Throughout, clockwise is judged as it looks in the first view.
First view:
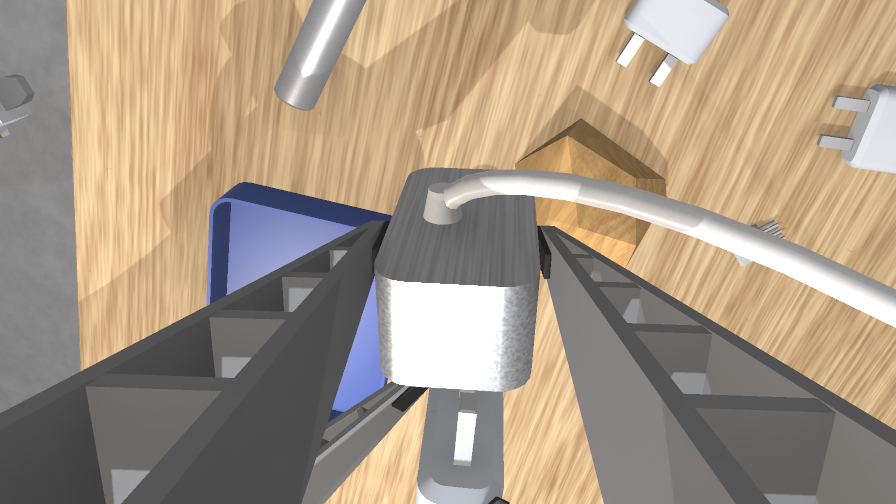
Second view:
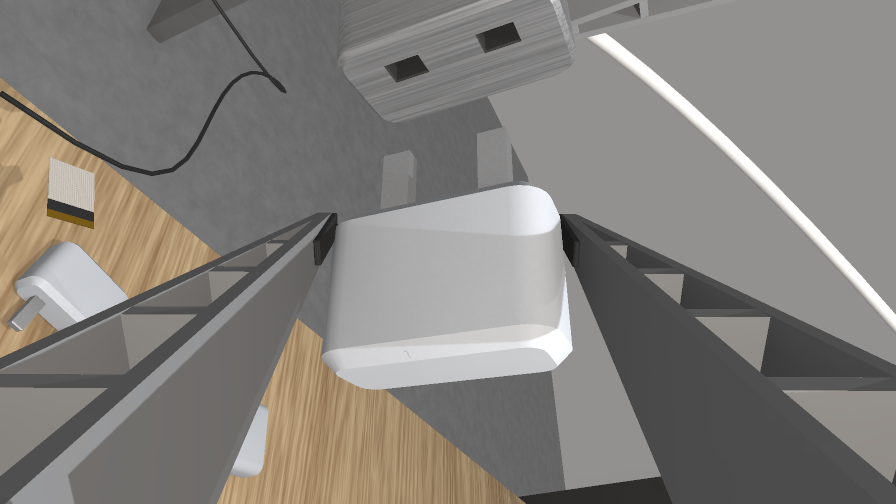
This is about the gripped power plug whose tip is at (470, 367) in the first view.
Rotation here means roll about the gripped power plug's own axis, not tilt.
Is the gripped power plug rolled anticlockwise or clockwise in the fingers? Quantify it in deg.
22° clockwise
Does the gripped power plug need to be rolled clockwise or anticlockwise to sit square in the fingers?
Anticlockwise
